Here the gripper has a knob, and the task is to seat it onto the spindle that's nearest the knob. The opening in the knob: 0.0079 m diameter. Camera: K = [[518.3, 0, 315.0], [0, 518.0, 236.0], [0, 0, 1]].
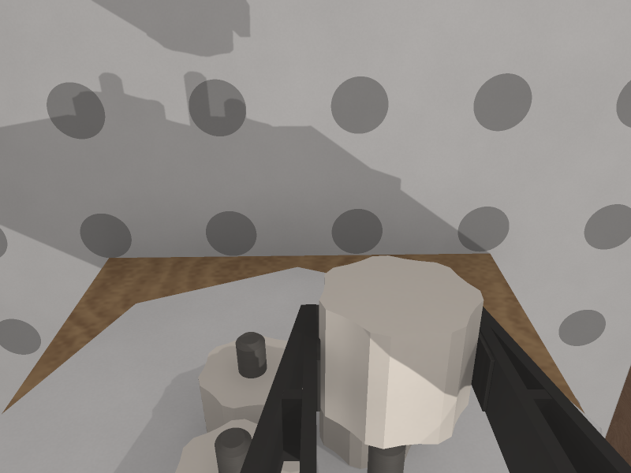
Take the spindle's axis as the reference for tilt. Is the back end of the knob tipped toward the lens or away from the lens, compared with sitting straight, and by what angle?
Away from the lens, 5°
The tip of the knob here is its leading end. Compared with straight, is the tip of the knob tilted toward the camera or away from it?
The tip is tilted 5° toward the camera.
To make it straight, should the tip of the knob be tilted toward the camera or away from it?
The tip should be tilted 5° away from the camera.
